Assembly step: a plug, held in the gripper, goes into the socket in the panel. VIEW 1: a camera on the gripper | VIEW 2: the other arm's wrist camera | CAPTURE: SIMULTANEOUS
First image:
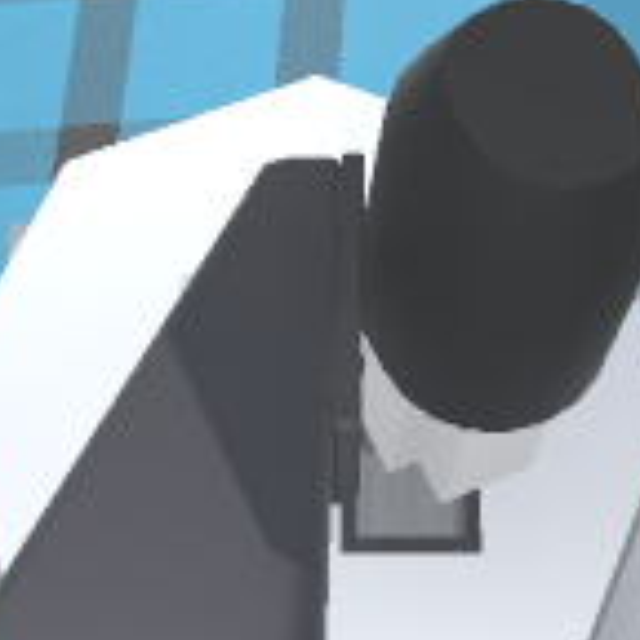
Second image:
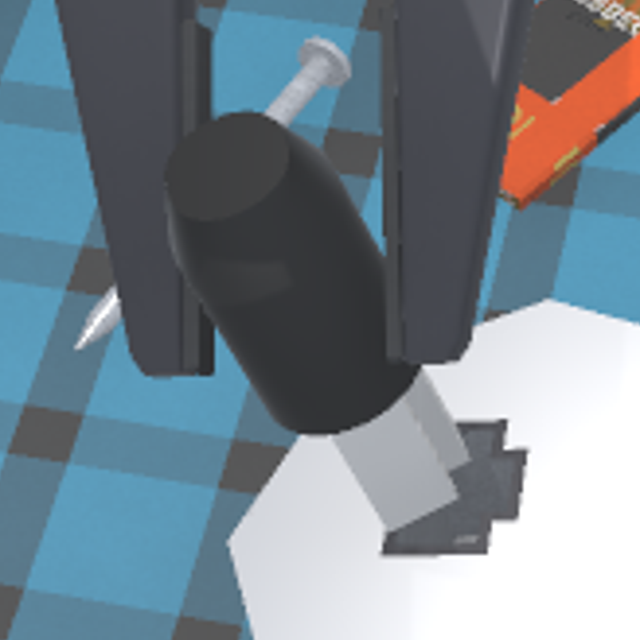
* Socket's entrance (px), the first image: (409, 452)
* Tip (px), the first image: (445, 412)
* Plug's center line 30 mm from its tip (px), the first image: (519, 187)
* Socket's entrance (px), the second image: (445, 487)
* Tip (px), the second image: (405, 470)
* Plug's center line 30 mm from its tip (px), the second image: (273, 245)
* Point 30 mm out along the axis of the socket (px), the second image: (354, 260)
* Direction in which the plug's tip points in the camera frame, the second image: [0.36, 0.69, 0.63]
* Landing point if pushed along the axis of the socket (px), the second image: (417, 499)
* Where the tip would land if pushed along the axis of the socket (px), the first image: (443, 436)
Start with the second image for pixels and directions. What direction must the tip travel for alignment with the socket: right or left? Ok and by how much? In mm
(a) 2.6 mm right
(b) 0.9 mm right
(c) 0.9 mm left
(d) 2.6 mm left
a
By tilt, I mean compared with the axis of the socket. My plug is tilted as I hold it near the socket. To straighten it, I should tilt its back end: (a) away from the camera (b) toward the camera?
b
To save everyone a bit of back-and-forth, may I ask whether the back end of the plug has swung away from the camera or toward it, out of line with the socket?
Away
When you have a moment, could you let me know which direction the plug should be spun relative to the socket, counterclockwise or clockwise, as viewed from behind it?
Clockwise
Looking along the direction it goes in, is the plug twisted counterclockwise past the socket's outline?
Yes.
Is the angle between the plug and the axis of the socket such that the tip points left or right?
Right
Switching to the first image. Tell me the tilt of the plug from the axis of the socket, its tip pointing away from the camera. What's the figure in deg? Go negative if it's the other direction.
-1
